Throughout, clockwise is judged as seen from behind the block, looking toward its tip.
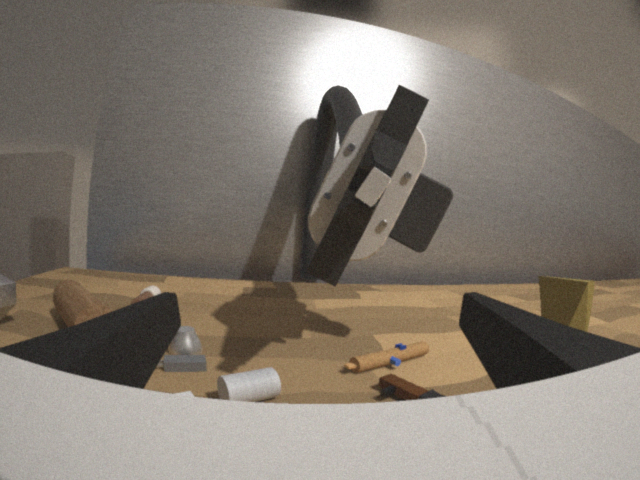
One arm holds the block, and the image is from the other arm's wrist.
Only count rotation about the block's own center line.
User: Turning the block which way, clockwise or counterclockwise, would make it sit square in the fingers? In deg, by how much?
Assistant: 7.9° clockwise

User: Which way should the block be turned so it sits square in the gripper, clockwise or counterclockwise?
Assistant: clockwise
